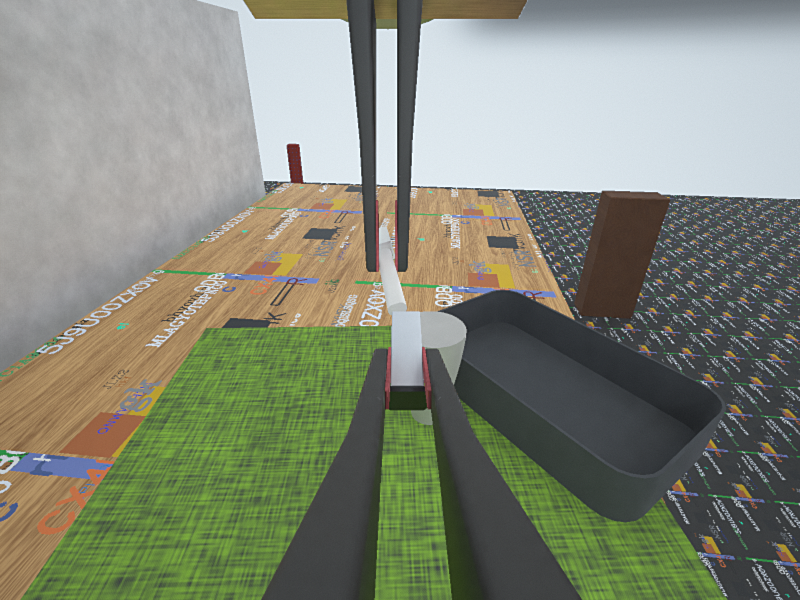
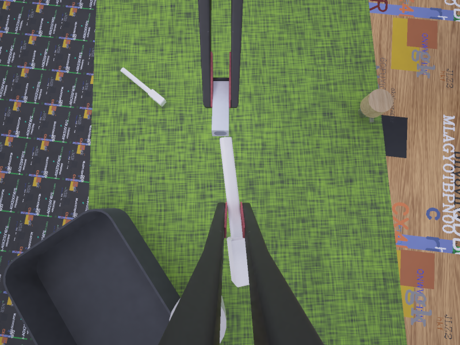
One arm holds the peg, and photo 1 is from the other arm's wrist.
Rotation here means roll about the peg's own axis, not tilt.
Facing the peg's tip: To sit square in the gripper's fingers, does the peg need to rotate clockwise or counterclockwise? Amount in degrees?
clockwise, 14.5 degrees
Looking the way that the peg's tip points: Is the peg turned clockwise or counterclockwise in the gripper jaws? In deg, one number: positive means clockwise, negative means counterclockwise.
14.5
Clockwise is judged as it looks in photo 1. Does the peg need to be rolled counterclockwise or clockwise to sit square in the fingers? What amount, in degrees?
clockwise, 14.5 degrees
